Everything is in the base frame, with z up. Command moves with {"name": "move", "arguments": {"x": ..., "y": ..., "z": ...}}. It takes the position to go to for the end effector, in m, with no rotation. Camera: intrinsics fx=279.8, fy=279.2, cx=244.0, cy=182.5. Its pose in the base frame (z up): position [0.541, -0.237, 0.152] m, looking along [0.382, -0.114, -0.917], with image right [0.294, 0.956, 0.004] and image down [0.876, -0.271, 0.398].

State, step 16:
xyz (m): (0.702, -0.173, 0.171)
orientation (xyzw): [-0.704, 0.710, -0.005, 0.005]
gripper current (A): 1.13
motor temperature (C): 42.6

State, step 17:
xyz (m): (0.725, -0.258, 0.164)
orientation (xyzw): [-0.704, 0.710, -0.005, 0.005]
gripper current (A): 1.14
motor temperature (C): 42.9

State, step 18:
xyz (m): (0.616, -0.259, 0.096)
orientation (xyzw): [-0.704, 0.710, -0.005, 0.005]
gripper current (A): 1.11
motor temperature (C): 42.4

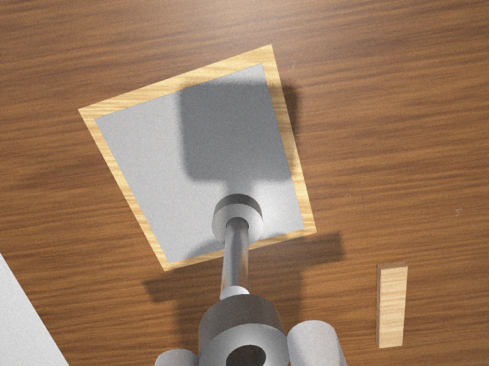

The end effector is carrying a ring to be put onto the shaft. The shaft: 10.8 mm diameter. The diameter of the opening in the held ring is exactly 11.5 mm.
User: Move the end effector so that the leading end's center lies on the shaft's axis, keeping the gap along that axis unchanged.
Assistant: {"name": "move", "arguments": {"x": 0.614, "y": -0.260, "z": 0.096}}

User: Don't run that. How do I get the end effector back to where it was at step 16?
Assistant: {"name": "move", "arguments": {"x": 0.702, "y": -0.173, "z": 0.171}}
